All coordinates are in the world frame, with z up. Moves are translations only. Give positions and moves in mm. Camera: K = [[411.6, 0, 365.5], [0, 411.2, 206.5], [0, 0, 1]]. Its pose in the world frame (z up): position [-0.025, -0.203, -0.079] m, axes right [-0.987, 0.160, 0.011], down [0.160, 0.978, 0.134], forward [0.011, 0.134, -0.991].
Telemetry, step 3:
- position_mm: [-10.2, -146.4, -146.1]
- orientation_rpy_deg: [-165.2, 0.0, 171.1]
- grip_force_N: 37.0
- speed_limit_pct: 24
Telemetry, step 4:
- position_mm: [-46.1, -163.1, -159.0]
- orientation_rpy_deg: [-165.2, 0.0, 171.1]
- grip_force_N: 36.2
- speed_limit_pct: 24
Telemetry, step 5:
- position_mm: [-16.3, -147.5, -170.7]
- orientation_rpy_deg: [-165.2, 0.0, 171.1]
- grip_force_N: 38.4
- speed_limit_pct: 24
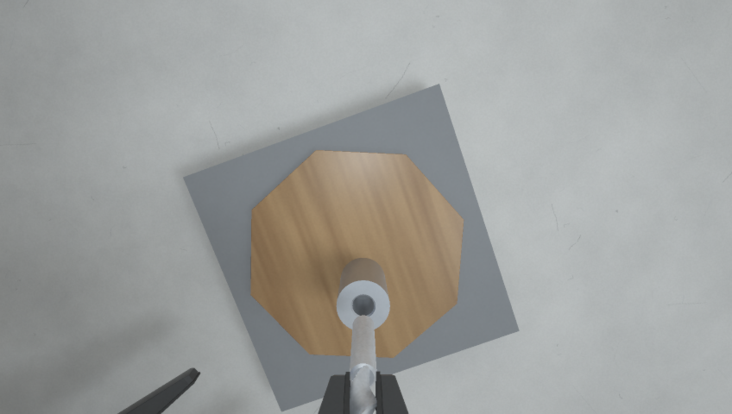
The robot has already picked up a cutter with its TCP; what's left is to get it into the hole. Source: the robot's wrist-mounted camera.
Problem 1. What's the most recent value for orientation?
[-165.2, 0.0, 171.1]
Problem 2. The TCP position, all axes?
[-16.3, -147.5, -170.7]
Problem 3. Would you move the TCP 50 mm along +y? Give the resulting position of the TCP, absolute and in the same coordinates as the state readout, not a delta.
[-16.3, -97.5, -170.7]
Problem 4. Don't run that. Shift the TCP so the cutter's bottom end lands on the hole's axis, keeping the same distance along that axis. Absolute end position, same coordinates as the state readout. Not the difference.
[-16.3, -147.4, -170.7]
